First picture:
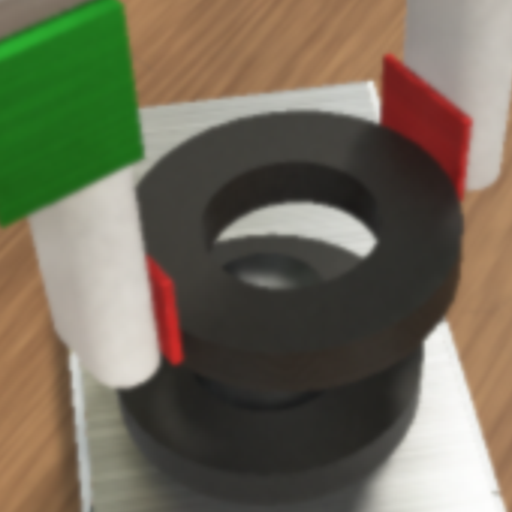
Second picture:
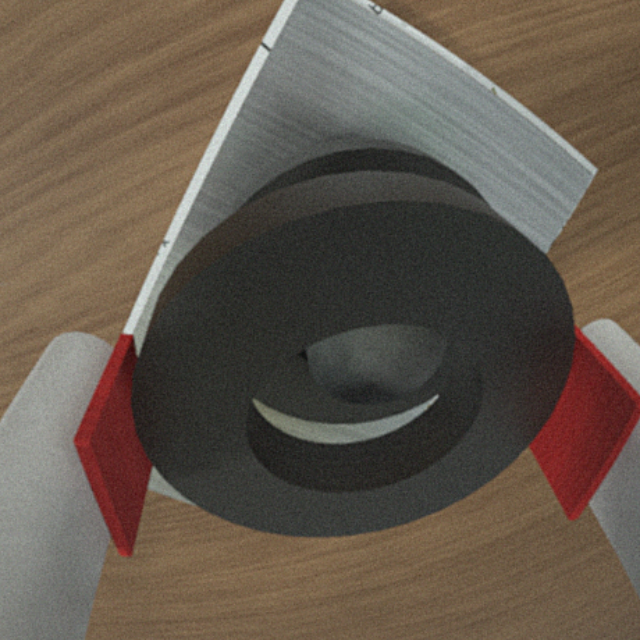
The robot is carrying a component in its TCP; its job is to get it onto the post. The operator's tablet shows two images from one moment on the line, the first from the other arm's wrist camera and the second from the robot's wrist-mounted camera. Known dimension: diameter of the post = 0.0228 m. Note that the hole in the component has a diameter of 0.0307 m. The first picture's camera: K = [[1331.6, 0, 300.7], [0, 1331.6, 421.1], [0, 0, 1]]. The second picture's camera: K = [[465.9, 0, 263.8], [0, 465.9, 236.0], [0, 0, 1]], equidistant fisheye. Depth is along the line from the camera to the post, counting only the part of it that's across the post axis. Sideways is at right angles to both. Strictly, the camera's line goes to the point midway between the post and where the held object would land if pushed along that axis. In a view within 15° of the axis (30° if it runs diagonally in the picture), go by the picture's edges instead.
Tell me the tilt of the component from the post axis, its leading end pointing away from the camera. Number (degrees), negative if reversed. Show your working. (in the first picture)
If it were straight, the component would be seen about 43° from end-on
It's seen about 45° from end-on
Its back end leans 45 - 43 = 2° away from the camera, so its leading end points toward the camera
=> -2
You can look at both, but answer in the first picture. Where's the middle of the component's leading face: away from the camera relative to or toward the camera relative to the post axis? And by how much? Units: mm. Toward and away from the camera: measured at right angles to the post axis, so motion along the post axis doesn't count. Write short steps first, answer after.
The first picture: leading end at (293, 263), post at (265, 298)
The second picture: leading end at (355, 373), post at (379, 351)
Let g be the gap along the axis, d the offset away from the first picture's camera, and s the offset to the right in the first picture
s ≈ 5.2 mm
In the first picture it looks 6.0 mm out along the axis: 0.67 g + 0.74 d - 0.01 s = 6.0
In the second picture it looks -4.2 mm across the axis (right is positive): -0.85 d - 0.53 s = -4.2
Solving: g = 7.2 mm, d = 1.7 mm
=> 1.7 mm away
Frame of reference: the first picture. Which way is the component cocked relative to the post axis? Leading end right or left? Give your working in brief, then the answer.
Leading end at (293, 263)
10 mm back along its center line: (290, 222)
If it were straight, that would be at (292, 222)
The difference has a component of 2.5 px left
At about 5.88 px/mm, that's 2.5 / 5.88 = 0.4 mm
Its back end leans asin(0.4 / 10) = 2° that way, so its leading end points right
=> right
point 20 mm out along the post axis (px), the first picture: (261, 218)
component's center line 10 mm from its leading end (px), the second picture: (369, 423)
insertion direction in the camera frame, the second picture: [0.00, -0.37, 0.93]
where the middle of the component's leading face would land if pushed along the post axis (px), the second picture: (347, 344)
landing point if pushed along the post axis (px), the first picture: (294, 290)
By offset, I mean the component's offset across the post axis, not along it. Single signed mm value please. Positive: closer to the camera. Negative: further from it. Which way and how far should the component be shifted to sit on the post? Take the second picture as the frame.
-3.3
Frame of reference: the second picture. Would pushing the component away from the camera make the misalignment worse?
No
